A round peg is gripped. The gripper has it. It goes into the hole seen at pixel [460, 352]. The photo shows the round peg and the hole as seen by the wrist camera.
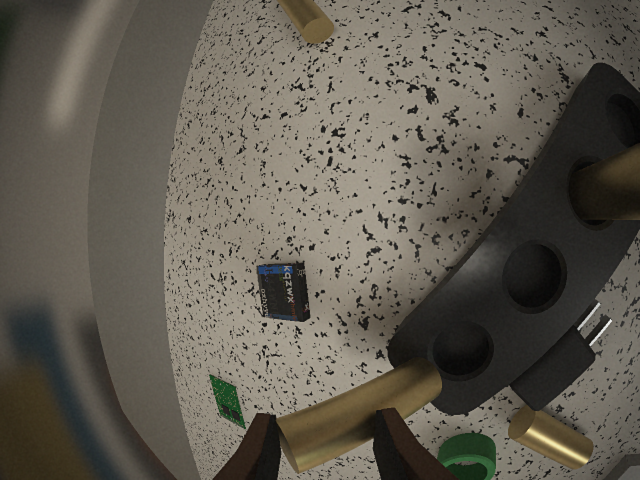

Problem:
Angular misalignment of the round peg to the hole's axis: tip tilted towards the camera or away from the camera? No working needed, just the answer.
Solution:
towards
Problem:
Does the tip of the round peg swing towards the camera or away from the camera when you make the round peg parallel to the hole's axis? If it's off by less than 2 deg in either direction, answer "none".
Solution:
away
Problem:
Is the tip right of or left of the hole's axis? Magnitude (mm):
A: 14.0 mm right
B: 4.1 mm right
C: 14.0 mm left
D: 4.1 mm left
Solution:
C
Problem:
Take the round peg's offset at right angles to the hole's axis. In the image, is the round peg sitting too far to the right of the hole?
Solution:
No
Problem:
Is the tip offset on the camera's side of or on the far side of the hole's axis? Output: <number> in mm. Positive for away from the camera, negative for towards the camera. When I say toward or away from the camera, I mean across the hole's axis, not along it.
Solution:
11.4
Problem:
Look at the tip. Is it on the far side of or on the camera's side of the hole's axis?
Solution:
far side
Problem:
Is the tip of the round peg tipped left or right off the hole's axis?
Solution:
right
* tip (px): [423, 378]
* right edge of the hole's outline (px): [488, 354]
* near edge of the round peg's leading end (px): [425, 358]
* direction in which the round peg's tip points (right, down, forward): [0.88, -0.13, 0.46]
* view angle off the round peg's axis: 51 deg
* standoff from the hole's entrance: 5.7 mm
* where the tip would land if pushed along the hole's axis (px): [425, 371]
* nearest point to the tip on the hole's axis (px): [460, 359]
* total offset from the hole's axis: 18.0 mm
